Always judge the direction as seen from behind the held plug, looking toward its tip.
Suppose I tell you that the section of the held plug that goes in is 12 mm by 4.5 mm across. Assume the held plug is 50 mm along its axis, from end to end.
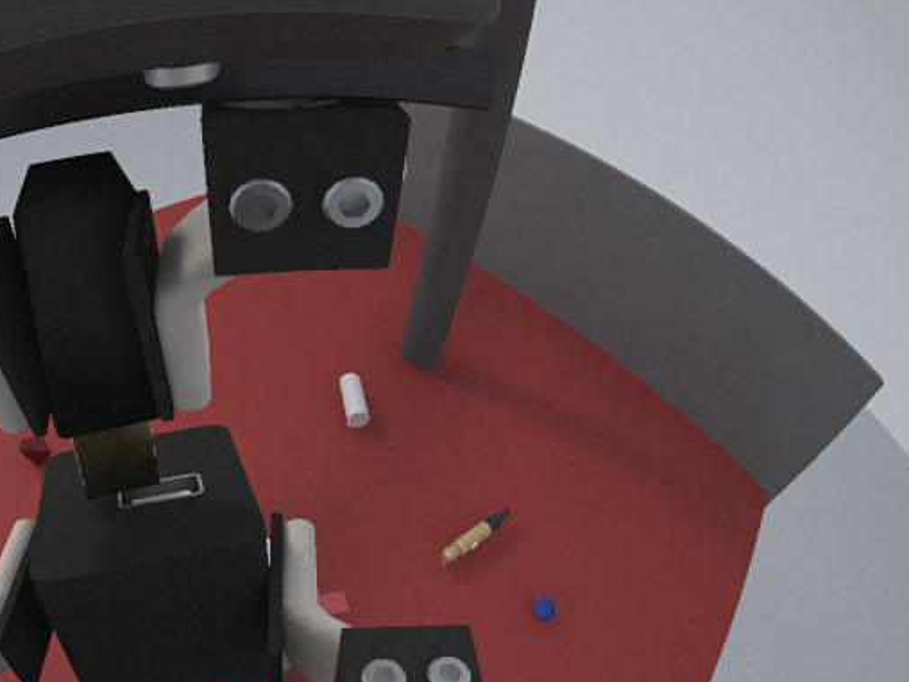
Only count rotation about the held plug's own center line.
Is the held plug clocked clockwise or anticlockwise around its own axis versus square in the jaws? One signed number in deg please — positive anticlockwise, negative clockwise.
13
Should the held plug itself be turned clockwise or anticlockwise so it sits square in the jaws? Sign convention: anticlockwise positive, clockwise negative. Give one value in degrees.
-13
